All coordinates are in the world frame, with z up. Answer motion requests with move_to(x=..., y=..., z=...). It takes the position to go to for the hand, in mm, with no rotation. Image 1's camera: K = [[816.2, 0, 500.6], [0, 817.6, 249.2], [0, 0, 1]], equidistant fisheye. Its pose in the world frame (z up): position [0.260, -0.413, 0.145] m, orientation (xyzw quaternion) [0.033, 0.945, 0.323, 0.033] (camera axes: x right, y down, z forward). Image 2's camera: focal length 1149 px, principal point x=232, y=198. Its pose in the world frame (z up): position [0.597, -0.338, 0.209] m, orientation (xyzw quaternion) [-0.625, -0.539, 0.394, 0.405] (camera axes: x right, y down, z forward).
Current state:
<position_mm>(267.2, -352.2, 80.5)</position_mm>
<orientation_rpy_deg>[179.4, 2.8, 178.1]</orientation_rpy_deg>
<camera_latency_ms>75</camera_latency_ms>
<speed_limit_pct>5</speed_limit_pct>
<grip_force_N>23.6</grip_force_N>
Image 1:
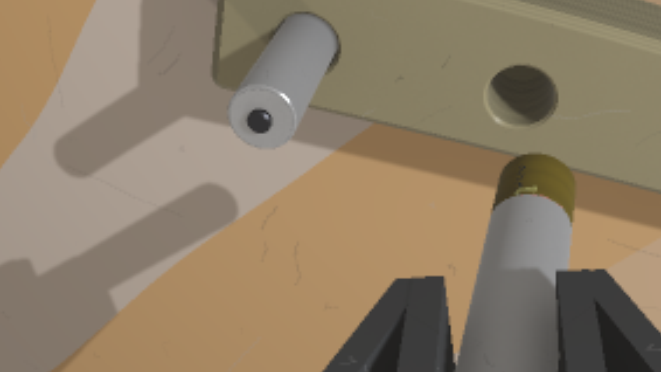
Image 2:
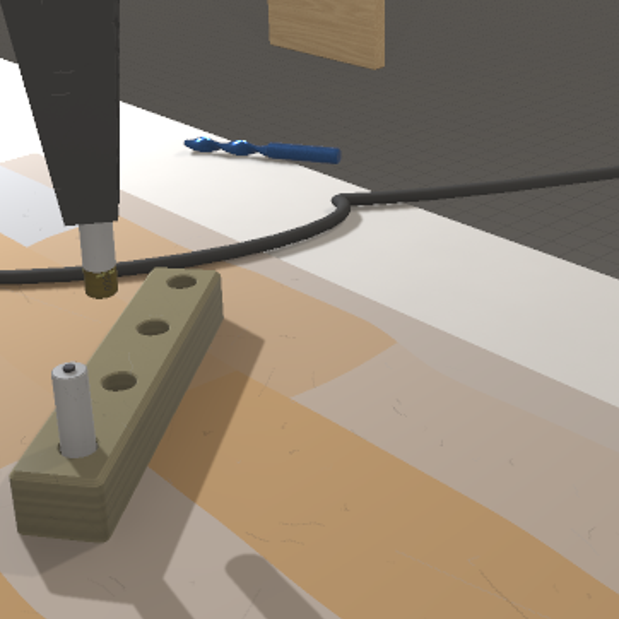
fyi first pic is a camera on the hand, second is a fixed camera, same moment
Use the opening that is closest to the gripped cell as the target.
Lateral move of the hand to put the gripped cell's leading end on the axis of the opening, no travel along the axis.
move_to(x=270.3, y=-349.6, z=80.5)

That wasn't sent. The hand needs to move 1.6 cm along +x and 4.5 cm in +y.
move_to(x=283.2, y=-307.2, z=80.5)
